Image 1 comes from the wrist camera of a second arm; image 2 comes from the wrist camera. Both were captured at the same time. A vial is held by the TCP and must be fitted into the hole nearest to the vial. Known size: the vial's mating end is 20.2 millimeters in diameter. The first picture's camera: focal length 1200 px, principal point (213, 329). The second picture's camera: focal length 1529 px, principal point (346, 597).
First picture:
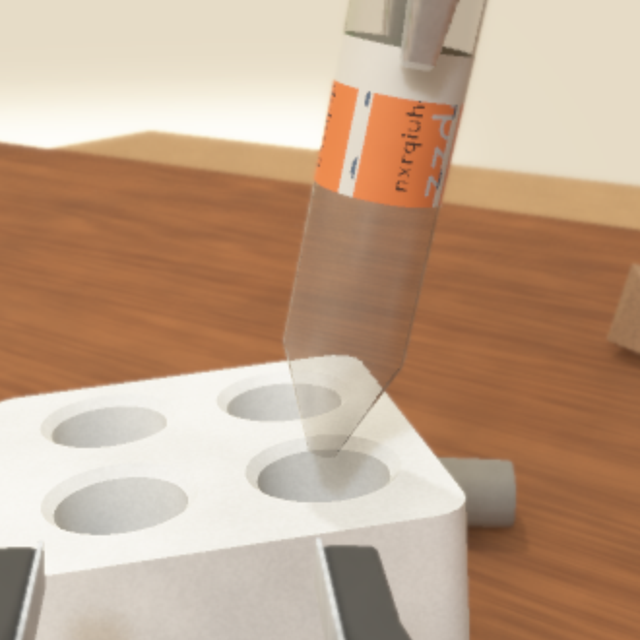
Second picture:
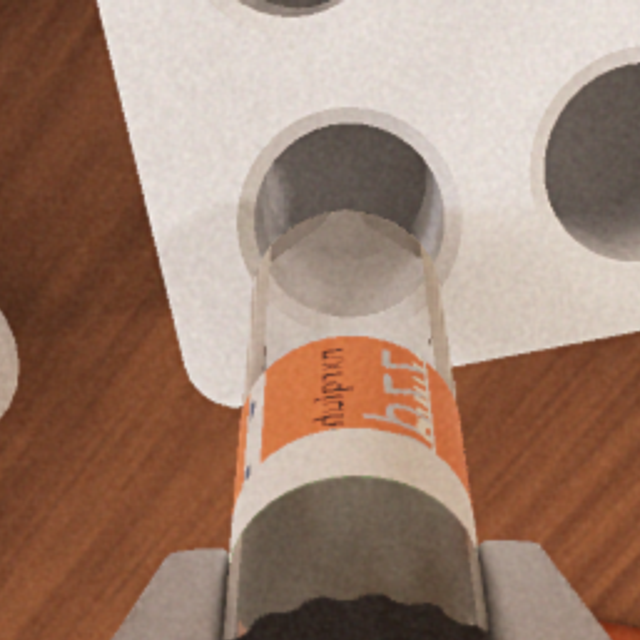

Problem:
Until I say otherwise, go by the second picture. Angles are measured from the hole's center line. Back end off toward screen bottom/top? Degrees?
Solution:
Toward screen bottom, 15°

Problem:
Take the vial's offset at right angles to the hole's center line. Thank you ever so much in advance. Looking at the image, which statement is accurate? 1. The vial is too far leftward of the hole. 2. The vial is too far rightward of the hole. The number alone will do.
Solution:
1
